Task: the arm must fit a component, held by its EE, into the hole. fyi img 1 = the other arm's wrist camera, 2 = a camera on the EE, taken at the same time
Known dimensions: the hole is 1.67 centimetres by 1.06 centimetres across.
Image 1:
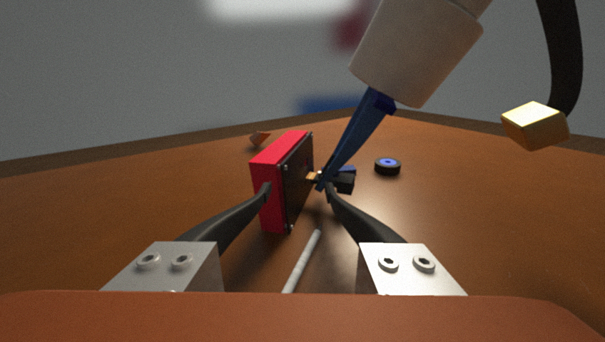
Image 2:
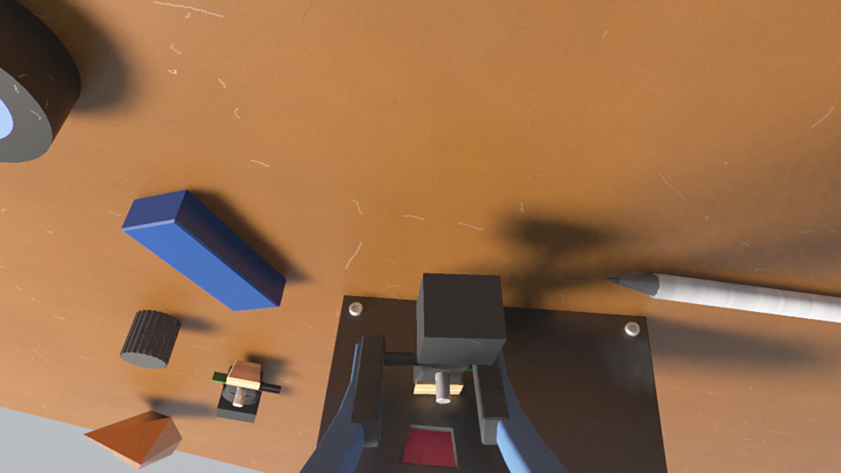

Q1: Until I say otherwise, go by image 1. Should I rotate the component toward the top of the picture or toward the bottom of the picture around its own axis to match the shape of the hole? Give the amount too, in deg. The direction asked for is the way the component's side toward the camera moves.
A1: Up, 6°
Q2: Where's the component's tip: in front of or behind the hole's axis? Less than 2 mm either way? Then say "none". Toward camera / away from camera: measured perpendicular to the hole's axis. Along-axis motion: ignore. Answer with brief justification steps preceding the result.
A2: Image 1: leading end at x=307, y=177, hole at x=306, y=163
Image 2: leading end at x=435, y=381, hole at x=429, y=446
Let g be the gap along the axis, d the offset away from image 1's camera, and s the offset downward in image 1
s ≈ 18.1 mm
In image 1 it looks 3.2 mm out along the axis: 0.96 g + 0.26 d - 0.01 s = 3.2
In image 2 it looks 2.5 mm across the axis (right is positive): -0.83 d + 0.55 s = 2.5
Solving: g = 1.1 mm, d = 9.0 mm
Answer: Behind
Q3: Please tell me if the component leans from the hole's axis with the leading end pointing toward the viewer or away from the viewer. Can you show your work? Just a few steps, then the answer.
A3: If it were straight, the component would be seen about 75° from end-on
It's seen about 69° from end-on
Its back end leans 75 - 69 = 6° toward the viewer, so its leading end points away from the viewer
Answer: Away
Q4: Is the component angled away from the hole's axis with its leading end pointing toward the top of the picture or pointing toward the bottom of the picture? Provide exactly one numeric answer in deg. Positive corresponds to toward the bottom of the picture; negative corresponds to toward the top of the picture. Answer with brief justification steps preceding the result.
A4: Leading end at x=307, y=177
50 mm back along its center line: x=347, y=183
If it were straight, that would be at x=348, y=181
The difference has a component of 2.1 px toward the bottom of the picture
At about 0.84 px/mm, that's 2.1 / 0.84 = 2.5 mm
Its back end leans asin(2.5 / 50) = 3° that way, so its leading end points toward the top of the picture
Answer: -3
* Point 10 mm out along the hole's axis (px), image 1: x=314, y=163
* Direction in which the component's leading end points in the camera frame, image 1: [-0.92, -0.13, 0.38]
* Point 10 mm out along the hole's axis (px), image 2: x=429, y=437
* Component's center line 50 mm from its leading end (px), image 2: x=459, y=317
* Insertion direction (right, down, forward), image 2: [0.02, 0.55, 0.83]
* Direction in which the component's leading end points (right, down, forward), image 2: [-0.10, 0.53, 0.84]
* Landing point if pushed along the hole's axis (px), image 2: x=435, y=382
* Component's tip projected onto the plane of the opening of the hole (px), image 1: x=307, y=177
